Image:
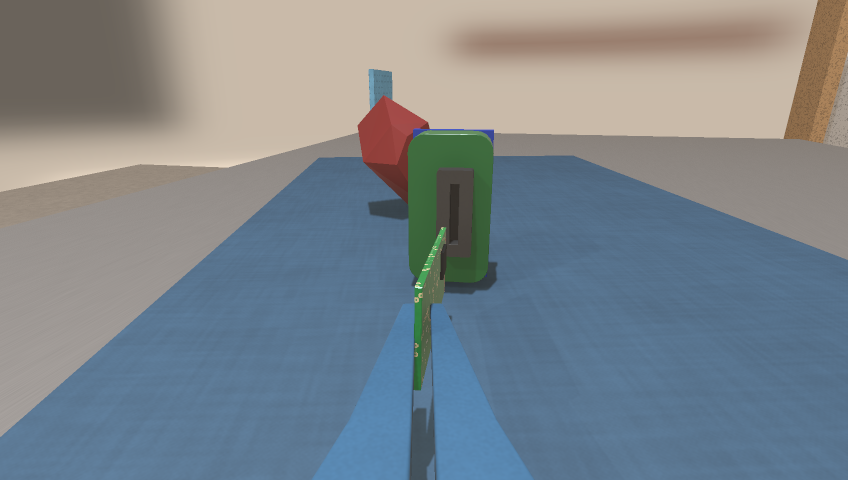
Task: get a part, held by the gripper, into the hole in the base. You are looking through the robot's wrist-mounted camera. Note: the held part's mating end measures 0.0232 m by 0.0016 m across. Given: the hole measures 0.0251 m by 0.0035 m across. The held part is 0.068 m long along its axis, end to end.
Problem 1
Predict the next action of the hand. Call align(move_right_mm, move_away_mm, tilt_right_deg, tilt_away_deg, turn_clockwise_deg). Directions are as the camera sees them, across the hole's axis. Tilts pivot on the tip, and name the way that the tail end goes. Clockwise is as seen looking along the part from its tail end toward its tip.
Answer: align(0.3, -9.8, 1, 7, 0)
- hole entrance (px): (454, 215)
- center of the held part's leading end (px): (443, 259)
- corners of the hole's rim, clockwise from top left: (450, 184), (459, 184), (457, 244), (449, 244)
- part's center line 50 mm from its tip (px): (427, 309)
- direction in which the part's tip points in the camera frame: [0.12, -0.20, 0.97]
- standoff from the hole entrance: 25.0 mm
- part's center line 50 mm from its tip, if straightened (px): (426, 330)
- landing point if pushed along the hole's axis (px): (448, 237)
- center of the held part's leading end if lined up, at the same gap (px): (449, 234)
